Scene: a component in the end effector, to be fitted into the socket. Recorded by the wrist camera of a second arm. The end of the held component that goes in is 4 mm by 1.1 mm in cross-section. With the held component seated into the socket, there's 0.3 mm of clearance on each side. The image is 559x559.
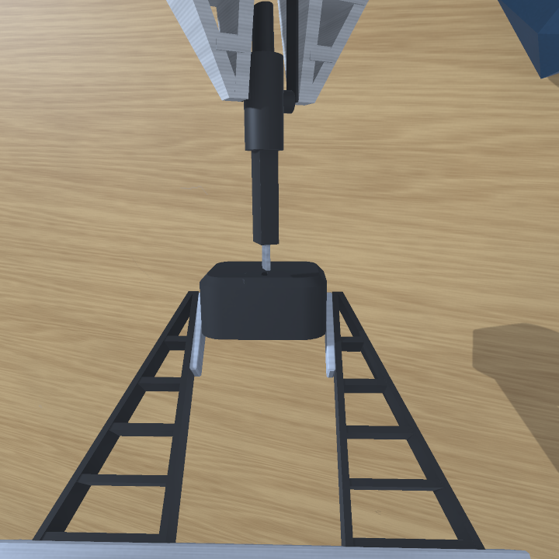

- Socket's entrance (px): (264, 273)
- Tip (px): (266, 269)
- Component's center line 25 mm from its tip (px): (264, 165)
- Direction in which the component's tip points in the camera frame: [0.01, 0.97, 0.23]
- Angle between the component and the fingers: 1 deg
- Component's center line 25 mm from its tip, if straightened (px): (264, 165)
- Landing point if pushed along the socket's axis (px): (266, 278)

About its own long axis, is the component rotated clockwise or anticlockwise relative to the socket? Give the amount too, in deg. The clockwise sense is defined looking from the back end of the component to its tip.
Hard to tell from this view: probably between 4 deg anticlockwise and 34 deg anticlockwise. I'd look again from closer, or from another side.

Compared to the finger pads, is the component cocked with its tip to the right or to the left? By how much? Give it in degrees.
Left, 1 deg

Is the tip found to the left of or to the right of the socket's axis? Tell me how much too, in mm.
Right, 0.4 mm

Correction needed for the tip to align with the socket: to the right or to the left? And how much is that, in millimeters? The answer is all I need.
Left, 0.4 mm

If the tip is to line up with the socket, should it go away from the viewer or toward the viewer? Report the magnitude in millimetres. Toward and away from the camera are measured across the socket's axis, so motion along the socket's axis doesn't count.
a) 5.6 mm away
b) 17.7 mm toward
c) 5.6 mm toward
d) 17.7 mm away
a
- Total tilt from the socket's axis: 0 deg
